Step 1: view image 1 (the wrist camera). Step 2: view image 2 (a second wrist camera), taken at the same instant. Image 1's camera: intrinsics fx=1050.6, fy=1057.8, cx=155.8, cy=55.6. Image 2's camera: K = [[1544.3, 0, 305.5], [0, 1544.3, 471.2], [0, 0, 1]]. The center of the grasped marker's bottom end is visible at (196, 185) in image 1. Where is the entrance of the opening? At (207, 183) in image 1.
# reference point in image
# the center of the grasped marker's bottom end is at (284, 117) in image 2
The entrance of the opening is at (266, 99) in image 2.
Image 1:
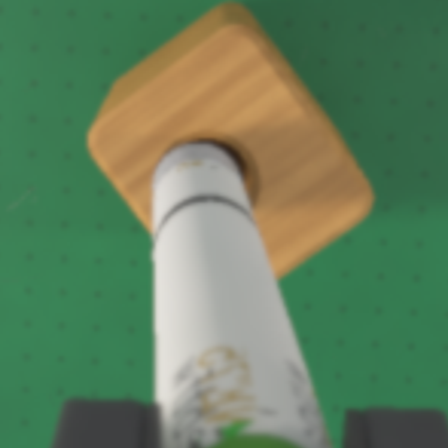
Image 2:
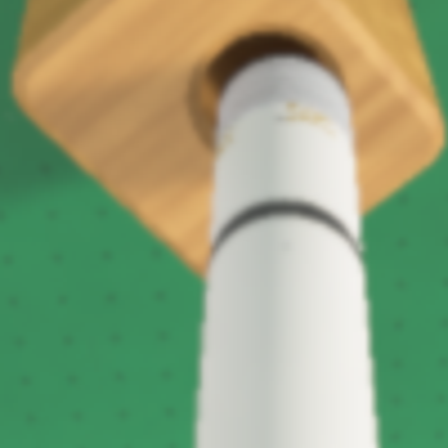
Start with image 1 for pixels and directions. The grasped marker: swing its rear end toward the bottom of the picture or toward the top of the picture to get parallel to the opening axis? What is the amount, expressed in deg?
0°
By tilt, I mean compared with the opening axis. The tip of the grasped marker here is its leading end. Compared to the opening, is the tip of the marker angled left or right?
Left.
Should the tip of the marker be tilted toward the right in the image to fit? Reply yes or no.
yes
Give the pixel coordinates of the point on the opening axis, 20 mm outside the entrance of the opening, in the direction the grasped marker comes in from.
(207, 209)
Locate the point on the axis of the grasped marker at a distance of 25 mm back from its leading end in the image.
(202, 220)
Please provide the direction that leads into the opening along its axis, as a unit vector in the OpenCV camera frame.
[0.05, -0.14, 0.99]
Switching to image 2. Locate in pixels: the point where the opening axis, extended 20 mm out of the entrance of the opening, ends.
(274, 165)
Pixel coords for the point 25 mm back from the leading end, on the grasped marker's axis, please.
(284, 204)
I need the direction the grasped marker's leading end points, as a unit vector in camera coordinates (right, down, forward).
[-0.01, -0.63, 0.78]
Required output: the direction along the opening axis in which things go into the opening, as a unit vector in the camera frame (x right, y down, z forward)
[-0.07, -0.63, 0.78]
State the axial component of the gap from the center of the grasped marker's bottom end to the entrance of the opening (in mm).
4.6
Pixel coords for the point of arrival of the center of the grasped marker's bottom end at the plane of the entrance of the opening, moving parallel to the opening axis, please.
(282, 102)
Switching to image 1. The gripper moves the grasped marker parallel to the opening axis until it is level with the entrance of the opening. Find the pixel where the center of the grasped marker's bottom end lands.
(196, 179)
